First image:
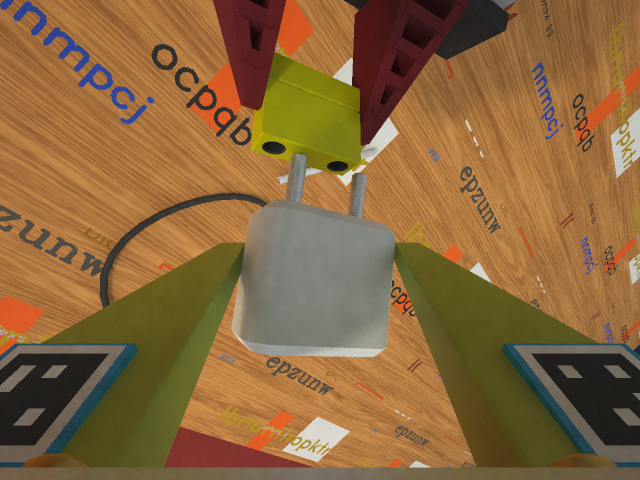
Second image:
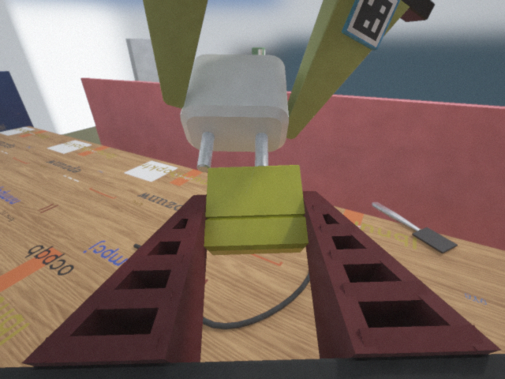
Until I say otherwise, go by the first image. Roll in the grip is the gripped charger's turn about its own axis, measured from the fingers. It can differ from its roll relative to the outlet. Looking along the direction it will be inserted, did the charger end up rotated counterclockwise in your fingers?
No

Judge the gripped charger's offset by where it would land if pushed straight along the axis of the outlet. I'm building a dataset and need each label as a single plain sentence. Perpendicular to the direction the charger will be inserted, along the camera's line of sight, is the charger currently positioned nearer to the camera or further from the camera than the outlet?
It is positioned further from the camera.

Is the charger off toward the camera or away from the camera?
away from the camera

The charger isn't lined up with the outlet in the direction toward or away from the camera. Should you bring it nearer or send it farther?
Nearer

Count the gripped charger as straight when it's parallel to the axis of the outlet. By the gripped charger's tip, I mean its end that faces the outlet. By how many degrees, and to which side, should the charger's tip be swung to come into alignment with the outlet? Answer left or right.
6 degrees, left

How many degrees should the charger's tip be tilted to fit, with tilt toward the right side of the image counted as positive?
-6°

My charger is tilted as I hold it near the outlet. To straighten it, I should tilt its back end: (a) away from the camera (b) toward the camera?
b

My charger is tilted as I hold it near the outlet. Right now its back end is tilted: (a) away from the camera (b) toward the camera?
a

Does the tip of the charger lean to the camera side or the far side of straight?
It leans to the camera side, by 6°.

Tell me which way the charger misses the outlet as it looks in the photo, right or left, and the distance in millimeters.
Right, 6.5 millimeters
